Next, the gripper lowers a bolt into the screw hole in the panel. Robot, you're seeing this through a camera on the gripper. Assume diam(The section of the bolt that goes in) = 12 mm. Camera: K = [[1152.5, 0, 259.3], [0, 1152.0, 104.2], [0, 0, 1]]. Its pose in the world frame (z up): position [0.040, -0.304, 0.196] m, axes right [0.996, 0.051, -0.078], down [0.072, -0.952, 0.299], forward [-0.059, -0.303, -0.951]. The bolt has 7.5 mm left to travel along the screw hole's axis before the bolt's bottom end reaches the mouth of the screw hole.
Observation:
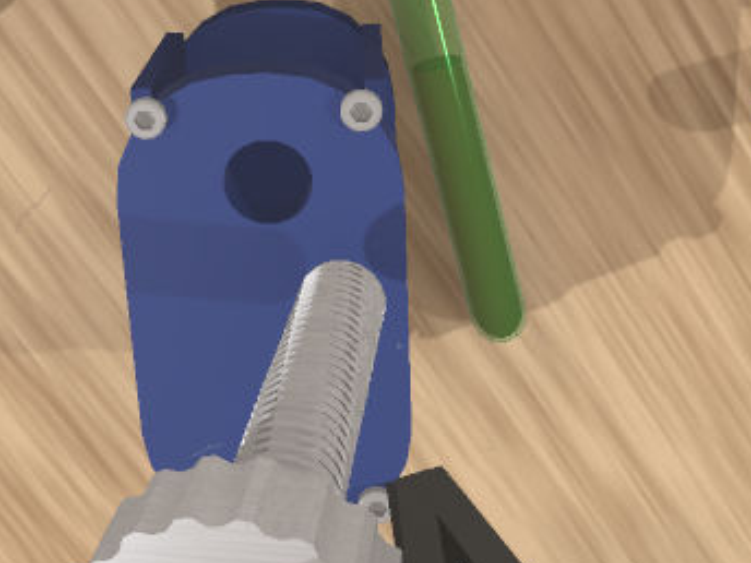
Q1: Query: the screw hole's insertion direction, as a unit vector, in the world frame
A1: [0.00, 0.00, -1.00]

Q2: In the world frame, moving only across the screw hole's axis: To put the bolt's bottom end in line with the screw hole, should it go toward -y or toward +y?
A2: +y

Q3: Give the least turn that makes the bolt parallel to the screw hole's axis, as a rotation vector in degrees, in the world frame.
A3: [-1, 7, 0]

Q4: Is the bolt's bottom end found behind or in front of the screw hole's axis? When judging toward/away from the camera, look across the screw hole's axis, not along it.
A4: Behind

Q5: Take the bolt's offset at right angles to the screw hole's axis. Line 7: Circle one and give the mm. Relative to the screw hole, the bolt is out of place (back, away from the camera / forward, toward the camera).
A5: Back, away from the camera, 12.6 mm

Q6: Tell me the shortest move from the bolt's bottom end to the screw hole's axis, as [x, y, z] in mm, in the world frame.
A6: [-11.4, 12.9, 0.0]

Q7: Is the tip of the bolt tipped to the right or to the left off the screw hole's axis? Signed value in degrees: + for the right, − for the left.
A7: 7
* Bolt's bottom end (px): (342, 298)
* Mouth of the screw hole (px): (267, 182)
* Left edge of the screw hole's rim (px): (223, 178)
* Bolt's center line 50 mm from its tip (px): (271, 538)
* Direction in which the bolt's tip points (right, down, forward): [0.20, -0.30, 0.93]
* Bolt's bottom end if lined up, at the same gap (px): (263, 203)
